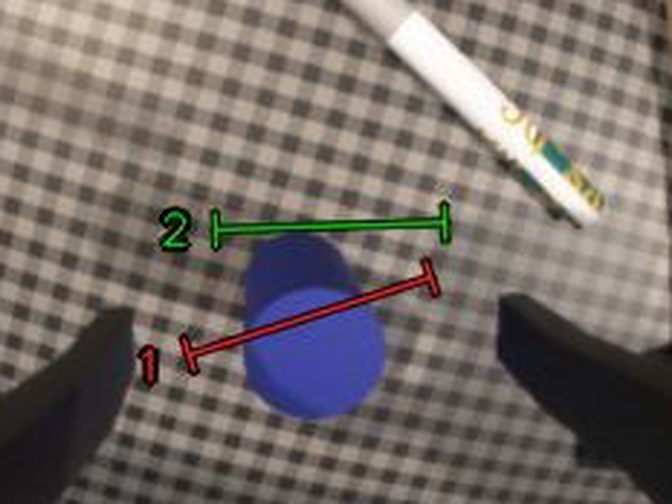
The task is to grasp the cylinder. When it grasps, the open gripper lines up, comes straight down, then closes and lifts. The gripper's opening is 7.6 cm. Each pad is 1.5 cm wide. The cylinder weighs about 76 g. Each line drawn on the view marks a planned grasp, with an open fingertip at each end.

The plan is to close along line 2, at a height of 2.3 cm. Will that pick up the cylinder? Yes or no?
No
